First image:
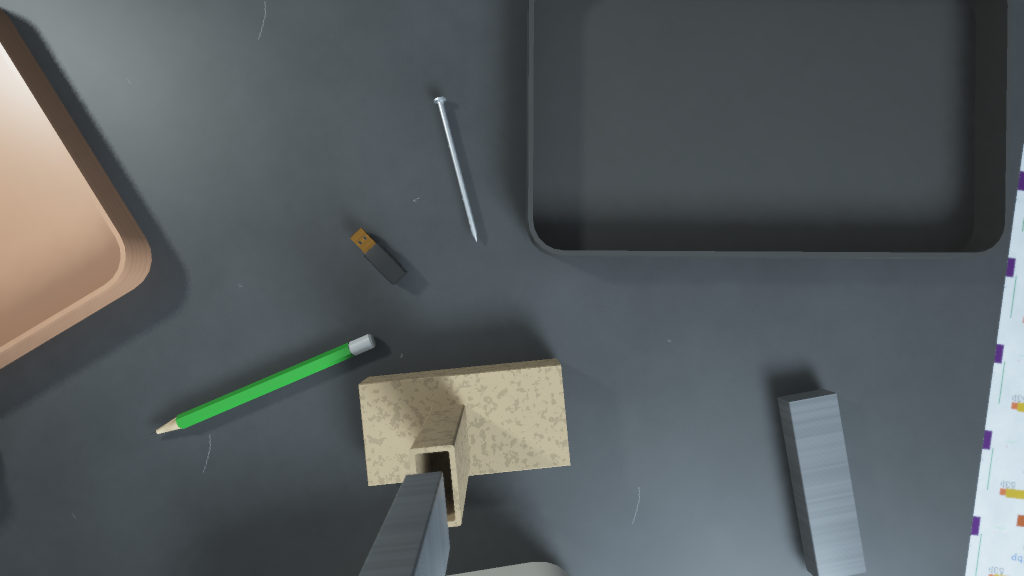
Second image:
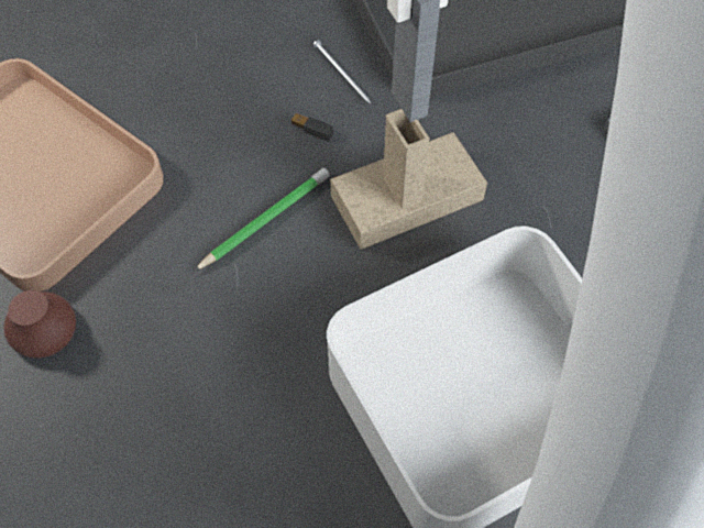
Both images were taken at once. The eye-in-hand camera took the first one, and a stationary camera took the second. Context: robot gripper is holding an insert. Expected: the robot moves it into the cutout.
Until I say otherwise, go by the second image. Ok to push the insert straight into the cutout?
Yes. It's lined up and straight, so slide it straight in.
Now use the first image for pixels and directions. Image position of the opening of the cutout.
(435,487)
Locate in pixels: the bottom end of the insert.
(427,512)
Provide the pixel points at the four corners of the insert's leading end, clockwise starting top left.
(404,475), (442,471), (450,549), (412,553)
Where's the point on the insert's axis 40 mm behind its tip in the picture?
(409,571)
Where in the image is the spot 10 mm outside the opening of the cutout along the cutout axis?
(432,497)
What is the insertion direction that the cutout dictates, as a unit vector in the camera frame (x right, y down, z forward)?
[-0.03, -0.01, 1.00]
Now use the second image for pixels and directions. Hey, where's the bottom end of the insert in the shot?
(409,104)
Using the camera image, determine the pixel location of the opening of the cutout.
(407,127)
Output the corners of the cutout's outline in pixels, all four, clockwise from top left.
(389,116), (407,109), (425,138), (408,145)
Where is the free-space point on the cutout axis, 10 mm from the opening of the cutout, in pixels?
(408,117)
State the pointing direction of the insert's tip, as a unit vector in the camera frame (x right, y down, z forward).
[0.00, 0.51, 0.86]
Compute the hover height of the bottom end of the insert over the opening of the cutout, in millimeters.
23.4 mm
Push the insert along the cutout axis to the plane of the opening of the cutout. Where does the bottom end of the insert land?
(407,127)
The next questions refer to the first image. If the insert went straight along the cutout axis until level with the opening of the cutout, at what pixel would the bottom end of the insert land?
(435,487)
